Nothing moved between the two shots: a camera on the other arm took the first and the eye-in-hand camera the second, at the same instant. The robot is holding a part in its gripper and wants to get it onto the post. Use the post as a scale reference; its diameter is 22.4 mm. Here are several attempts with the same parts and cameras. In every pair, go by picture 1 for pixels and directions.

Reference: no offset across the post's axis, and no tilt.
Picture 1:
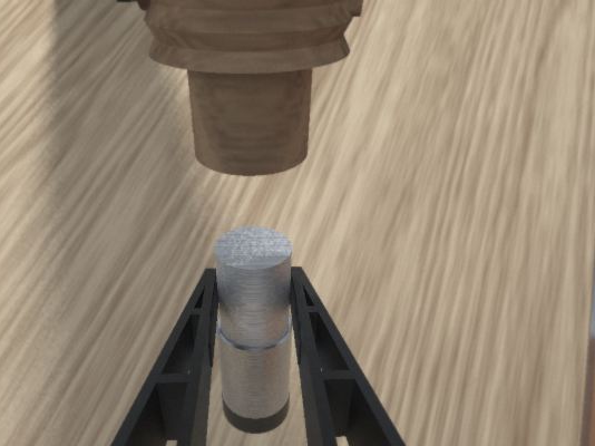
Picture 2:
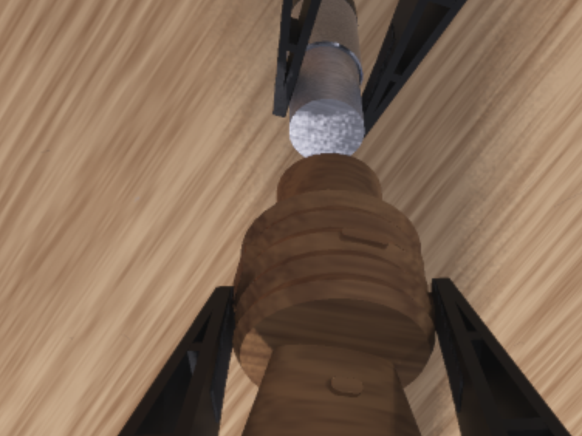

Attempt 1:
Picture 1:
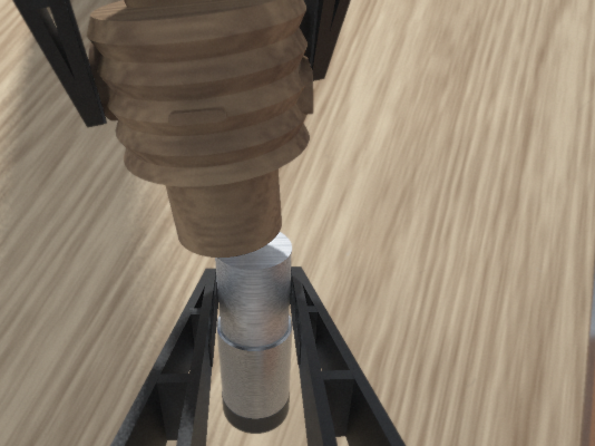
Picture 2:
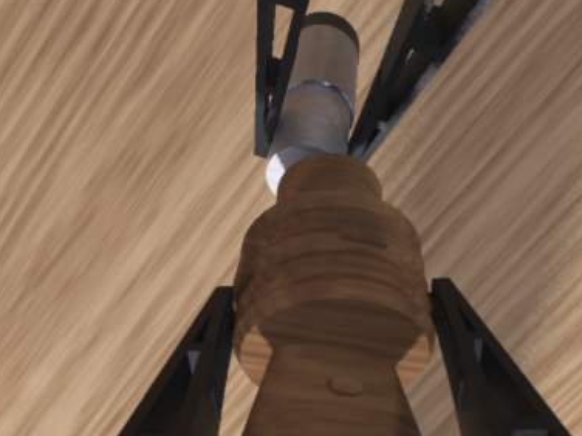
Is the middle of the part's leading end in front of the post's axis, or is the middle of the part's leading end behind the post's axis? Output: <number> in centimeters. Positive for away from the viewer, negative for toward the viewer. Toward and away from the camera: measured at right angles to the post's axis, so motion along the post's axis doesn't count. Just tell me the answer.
-0.41

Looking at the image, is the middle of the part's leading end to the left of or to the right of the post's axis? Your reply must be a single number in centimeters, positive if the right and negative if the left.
-0.63
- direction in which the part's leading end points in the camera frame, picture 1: [0.09, 0.78, 0.61]

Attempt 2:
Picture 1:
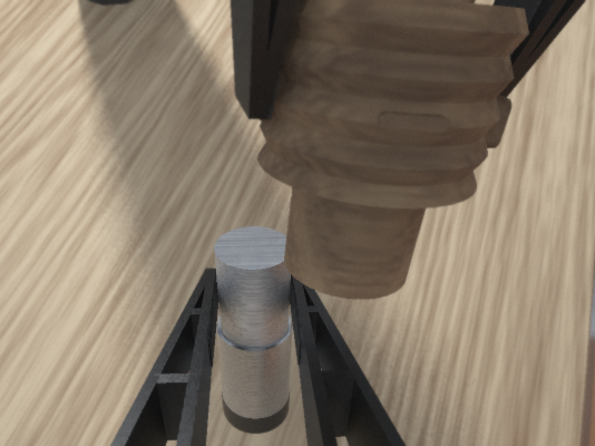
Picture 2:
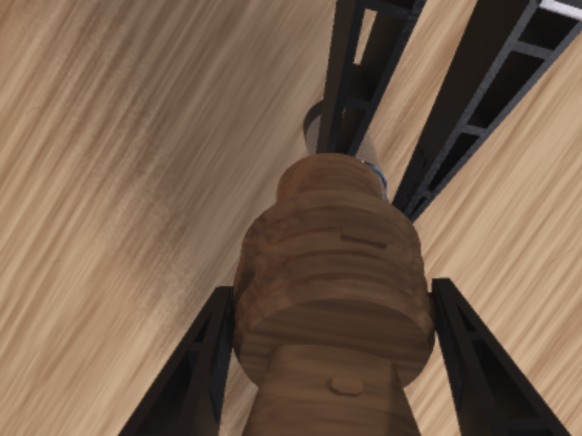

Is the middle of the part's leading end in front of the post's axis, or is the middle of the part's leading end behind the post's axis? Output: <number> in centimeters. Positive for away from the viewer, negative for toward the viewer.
-2.18

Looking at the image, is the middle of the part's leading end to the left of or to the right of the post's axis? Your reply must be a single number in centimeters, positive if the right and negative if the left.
2.36
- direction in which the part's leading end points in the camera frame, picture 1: [-0.07, 0.86, 0.51]

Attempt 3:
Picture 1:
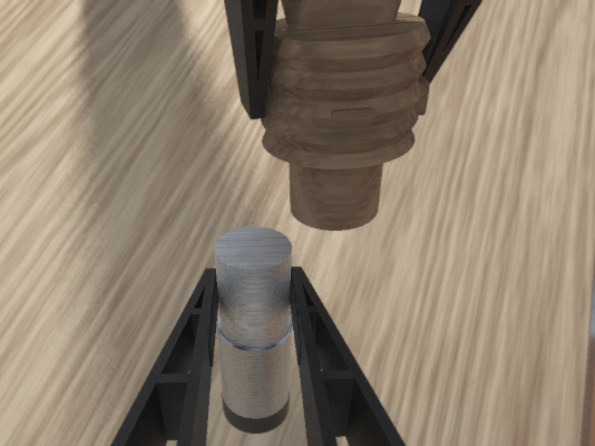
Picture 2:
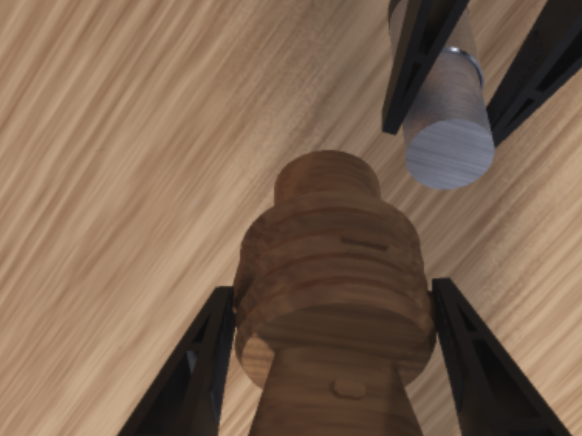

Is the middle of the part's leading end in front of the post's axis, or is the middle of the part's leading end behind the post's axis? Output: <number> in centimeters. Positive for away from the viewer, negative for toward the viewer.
2.32

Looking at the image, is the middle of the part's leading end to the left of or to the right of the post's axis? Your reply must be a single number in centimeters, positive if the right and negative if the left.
2.39
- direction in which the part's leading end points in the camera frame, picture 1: [0.06, 0.79, 0.61]
